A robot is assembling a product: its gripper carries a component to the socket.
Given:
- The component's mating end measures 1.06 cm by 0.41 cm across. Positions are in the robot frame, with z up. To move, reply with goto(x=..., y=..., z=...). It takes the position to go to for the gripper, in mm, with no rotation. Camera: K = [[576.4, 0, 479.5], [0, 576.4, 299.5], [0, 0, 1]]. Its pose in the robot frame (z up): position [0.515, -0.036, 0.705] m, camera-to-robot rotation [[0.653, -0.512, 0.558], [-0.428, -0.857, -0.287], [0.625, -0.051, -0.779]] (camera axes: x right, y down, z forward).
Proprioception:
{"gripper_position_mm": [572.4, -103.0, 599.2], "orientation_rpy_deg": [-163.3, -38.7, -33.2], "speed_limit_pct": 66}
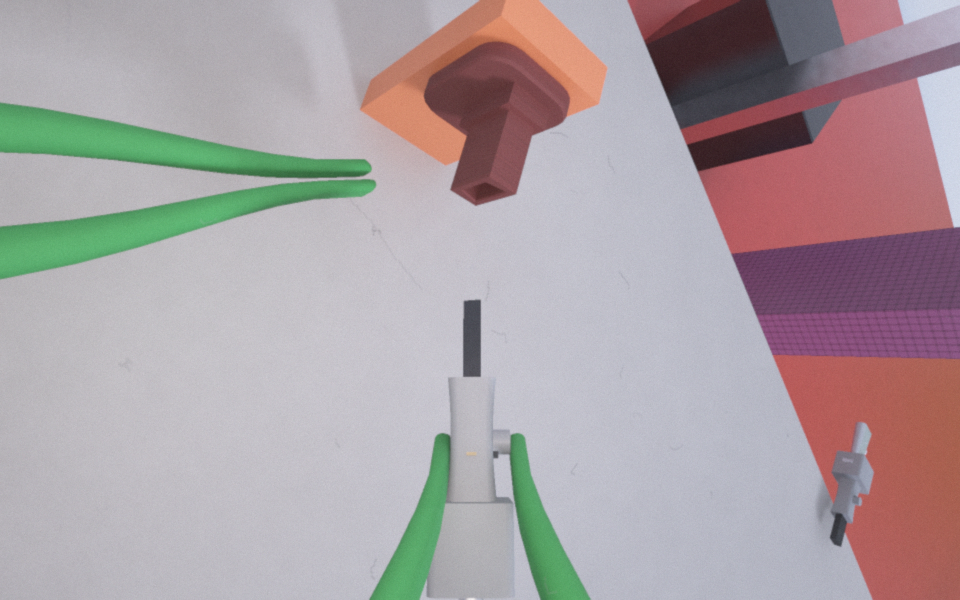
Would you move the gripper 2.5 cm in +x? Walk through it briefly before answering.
Now at [572.4, -103.0, 599.2]
Move by [25.0, 0.0, 0.0]
x: 572.4 + 25.0 = 597.4
y: -103.0 + 0.0 = -103.0
z: 599.2 + 0.0 = 599.2
Answer: goto(x=597.4, y=-103.0, z=599.2)

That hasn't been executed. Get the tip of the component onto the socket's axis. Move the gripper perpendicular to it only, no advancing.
goto(x=570.0, y=-99.8, z=595.6)
